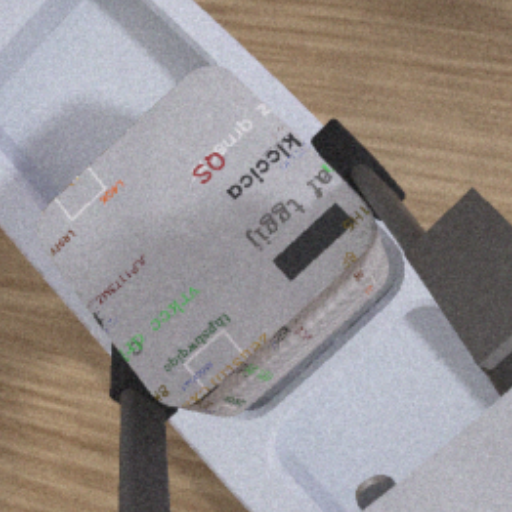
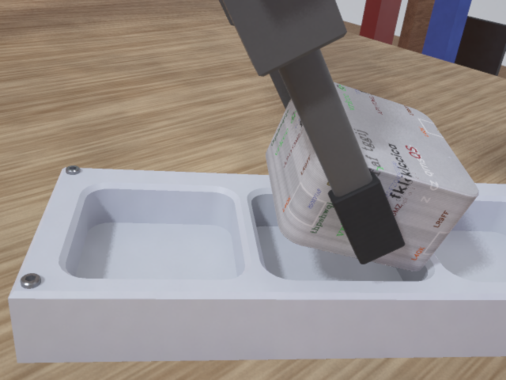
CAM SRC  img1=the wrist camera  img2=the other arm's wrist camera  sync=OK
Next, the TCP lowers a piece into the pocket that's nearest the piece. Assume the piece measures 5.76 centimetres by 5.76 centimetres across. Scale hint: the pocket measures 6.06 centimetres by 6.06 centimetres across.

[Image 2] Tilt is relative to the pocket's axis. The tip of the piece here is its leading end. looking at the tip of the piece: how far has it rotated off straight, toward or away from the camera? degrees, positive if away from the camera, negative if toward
+3°

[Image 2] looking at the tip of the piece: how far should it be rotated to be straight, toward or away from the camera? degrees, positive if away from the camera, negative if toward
-3°

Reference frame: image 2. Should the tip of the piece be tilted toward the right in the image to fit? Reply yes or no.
yes

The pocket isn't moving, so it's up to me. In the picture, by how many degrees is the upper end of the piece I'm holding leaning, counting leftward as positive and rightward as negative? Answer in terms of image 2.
-16°
